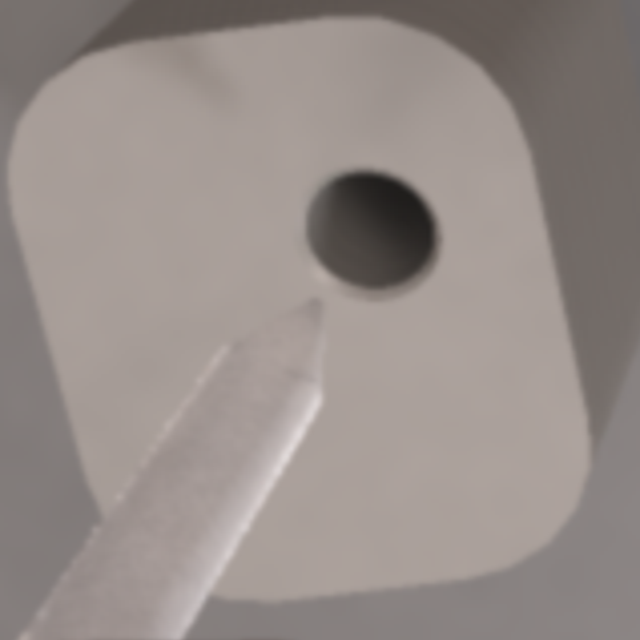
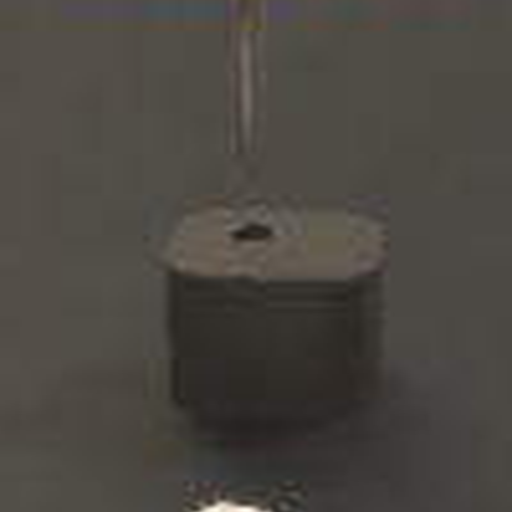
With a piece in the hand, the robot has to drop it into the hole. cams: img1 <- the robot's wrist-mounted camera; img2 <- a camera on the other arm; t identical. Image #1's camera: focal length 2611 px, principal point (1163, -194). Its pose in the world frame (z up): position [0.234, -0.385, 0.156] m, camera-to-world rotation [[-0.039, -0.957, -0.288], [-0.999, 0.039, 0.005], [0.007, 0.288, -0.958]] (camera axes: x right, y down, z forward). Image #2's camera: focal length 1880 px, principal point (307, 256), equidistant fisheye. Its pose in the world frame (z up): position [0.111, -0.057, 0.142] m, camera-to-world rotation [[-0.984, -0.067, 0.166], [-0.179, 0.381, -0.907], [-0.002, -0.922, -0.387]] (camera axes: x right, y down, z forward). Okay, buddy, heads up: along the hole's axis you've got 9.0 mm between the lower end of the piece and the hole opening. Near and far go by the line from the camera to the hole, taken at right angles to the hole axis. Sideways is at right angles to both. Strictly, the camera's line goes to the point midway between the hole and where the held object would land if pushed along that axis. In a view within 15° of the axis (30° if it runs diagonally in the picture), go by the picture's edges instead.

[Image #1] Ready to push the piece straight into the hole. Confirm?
Yes. It's lined up and straight, so slide it straight in.
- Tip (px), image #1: (316, 305)
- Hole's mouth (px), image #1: (367, 234)
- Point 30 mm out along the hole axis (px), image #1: (174, 536)
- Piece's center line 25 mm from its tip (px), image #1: (138, 582)
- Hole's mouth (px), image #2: (250, 231)
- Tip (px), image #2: (247, 180)
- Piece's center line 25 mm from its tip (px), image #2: (245, 33)
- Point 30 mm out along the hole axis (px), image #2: (248, 57)
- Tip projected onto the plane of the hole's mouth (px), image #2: (248, 231)
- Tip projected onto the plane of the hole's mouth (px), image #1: (366, 228)
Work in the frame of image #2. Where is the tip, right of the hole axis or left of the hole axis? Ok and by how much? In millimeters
Left, 0.4 mm
